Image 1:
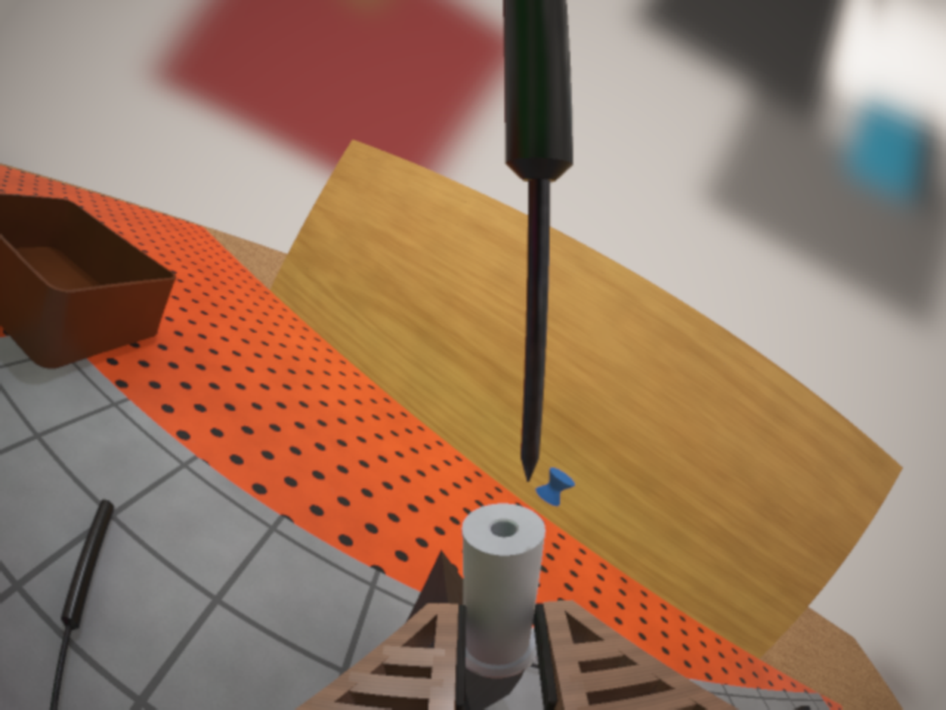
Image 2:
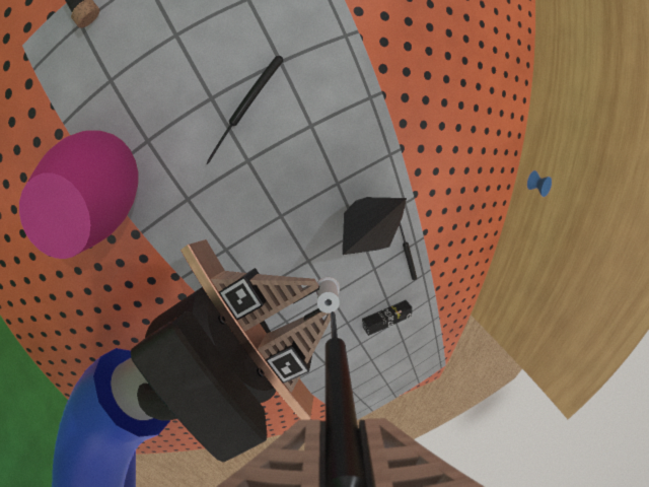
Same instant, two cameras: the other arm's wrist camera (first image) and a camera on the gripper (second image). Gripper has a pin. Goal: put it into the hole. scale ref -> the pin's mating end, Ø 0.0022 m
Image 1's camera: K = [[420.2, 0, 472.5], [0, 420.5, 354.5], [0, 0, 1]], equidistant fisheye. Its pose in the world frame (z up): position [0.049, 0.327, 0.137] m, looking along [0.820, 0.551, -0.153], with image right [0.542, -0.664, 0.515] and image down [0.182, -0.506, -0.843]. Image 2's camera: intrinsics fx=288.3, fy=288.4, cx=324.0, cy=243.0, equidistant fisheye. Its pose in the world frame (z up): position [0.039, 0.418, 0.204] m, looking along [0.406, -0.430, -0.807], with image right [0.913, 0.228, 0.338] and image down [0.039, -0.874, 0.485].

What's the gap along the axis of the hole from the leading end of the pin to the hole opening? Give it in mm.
6.3 mm

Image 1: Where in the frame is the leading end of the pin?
[528, 481]

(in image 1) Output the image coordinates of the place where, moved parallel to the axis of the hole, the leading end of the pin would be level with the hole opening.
[524, 524]

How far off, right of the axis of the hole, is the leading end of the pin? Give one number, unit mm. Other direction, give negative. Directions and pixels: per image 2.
1.6

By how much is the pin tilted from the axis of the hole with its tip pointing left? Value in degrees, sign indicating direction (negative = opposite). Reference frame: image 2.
0

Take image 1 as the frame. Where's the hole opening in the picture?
[503, 527]

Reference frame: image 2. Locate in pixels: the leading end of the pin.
[332, 311]

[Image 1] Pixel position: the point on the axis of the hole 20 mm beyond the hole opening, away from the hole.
[509, 369]

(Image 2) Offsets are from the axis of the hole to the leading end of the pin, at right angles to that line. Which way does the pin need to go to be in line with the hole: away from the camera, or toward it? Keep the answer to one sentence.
It needs to go toward the camera.

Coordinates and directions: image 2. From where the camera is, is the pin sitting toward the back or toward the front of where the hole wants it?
back

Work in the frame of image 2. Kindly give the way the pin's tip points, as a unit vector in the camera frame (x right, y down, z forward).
[0.00, -0.11, 0.99]

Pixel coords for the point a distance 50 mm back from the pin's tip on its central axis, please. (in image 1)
[535, 18]

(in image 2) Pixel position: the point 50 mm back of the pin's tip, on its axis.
[337, 372]

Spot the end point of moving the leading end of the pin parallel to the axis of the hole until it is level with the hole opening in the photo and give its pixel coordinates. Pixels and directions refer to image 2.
[332, 306]

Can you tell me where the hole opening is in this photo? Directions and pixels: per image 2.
[328, 302]

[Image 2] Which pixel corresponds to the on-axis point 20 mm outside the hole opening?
[328, 318]
